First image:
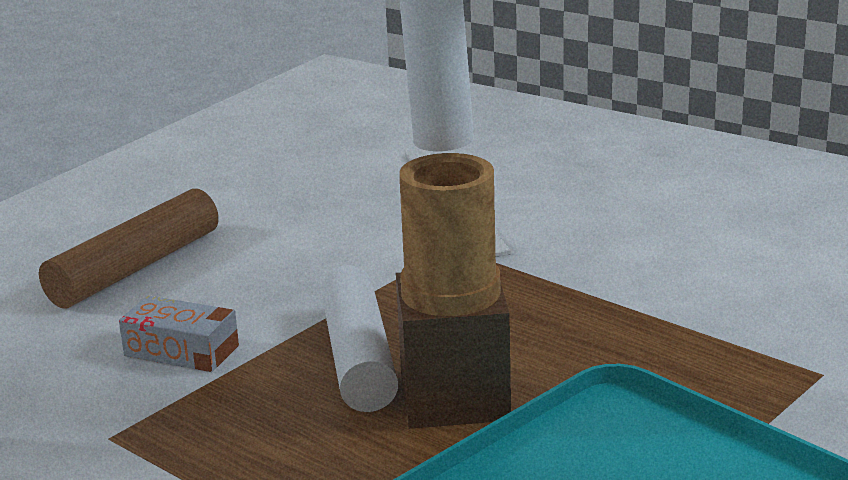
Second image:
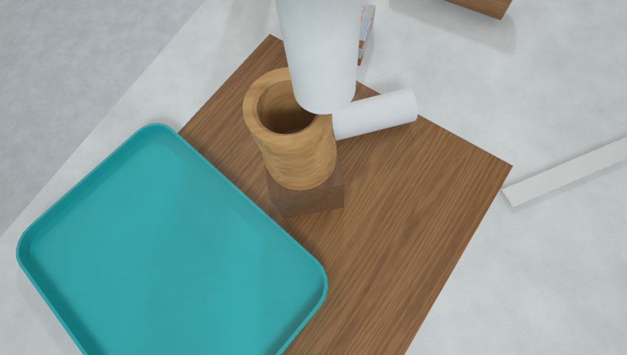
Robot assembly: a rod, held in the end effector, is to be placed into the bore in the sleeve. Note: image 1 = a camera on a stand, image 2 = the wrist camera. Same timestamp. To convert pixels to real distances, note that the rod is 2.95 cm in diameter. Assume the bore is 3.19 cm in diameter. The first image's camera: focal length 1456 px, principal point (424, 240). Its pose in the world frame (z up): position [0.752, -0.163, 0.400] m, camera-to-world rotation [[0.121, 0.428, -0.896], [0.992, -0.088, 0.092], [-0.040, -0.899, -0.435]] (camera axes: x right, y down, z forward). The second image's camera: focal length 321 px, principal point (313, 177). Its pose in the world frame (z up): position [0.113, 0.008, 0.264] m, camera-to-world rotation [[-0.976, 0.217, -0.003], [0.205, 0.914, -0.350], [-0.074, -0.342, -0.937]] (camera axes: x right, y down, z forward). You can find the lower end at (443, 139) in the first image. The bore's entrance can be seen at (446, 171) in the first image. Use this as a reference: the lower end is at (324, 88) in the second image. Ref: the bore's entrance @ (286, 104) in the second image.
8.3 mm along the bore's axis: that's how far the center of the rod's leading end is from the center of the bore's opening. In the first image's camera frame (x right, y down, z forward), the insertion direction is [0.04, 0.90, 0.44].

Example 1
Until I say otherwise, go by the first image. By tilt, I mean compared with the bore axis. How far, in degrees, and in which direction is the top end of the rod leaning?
3° to the left

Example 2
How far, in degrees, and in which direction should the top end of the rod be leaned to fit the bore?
3° to the right

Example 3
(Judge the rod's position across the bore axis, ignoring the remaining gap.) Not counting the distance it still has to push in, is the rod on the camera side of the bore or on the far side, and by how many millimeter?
On the far side, 19 mm.

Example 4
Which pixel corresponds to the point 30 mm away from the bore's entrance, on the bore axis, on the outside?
(444, 112)

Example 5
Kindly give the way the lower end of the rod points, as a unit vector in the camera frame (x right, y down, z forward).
[0.09, 0.90, 0.43]

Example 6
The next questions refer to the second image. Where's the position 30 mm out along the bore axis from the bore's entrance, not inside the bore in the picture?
(275, 63)

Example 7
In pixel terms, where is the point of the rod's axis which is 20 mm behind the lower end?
(322, 57)

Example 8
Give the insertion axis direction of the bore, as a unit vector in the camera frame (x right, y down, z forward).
[0.07, 0.34, 0.94]

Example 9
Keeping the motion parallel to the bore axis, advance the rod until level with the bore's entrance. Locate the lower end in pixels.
(325, 98)

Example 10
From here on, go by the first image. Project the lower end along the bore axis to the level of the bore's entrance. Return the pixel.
(444, 155)

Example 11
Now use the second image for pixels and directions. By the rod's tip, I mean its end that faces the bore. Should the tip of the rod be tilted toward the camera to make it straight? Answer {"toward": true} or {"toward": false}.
{"toward": false}

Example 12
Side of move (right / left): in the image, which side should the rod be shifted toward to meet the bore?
Left

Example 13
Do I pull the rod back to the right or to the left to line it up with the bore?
left
